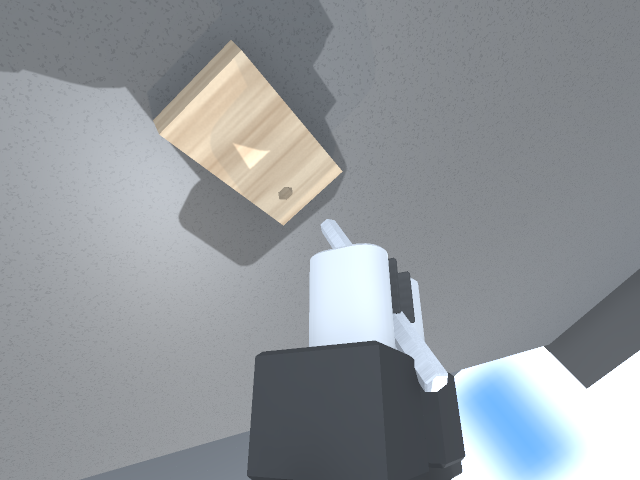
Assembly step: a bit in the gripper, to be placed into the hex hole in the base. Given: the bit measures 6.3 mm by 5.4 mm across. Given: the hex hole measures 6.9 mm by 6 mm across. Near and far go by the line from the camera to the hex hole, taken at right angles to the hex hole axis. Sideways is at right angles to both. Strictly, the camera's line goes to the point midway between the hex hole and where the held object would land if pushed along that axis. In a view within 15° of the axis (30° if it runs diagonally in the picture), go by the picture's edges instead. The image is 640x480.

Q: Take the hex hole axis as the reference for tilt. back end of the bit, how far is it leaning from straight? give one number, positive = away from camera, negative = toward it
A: -17°
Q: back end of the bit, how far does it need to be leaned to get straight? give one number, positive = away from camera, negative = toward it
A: +17°
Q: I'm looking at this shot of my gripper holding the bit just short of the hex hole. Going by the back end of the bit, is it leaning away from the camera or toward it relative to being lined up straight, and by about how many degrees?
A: Toward the camera, 17°
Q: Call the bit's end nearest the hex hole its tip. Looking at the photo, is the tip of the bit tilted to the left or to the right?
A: To the right.
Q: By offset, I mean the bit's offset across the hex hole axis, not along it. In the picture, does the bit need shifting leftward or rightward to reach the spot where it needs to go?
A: It needs shifting leftward.
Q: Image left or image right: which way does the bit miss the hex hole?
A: Image right
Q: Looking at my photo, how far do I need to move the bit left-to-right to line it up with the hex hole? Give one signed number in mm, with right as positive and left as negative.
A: -5.6 mm
